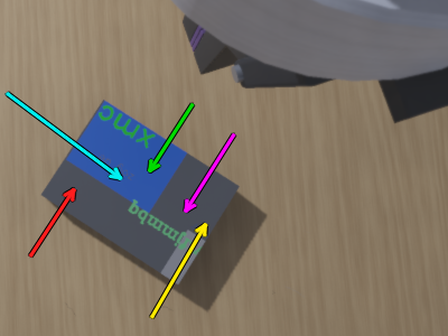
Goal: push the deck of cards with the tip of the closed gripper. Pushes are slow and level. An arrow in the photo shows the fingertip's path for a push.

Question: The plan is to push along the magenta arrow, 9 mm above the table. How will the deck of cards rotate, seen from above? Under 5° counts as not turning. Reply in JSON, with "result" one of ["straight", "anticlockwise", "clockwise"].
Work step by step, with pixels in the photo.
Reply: The push goes from [233, 135] to [186, 210].
In the photo, it goes mostly down.
The center of mass is at [139, 191].
The push's line passes right of the center of mass.
Pushing down, right of the center of mass, turns it clockwise.
Answer: {"result": "clockwise"}
